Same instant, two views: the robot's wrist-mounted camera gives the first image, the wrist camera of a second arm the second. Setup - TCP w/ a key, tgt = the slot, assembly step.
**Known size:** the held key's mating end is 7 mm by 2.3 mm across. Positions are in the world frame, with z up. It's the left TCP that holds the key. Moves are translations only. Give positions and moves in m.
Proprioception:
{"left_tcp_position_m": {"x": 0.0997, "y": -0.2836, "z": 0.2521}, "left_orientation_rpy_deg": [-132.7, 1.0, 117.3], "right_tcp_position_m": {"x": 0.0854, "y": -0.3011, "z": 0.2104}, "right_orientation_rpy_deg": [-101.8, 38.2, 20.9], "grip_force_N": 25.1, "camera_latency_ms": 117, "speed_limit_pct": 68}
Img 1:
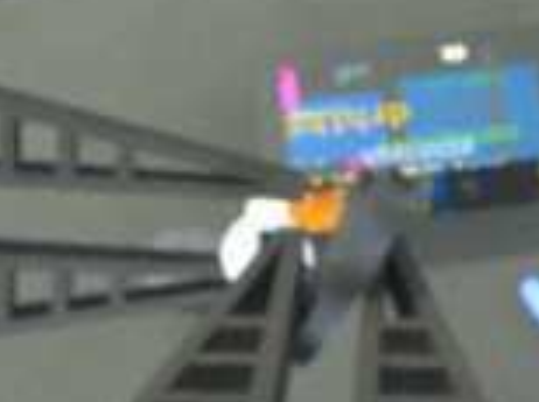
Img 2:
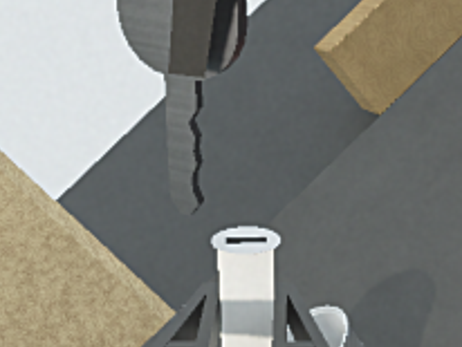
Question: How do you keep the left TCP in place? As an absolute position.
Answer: {"x": 0.0997, "y": -0.2836, "z": 0.2521}
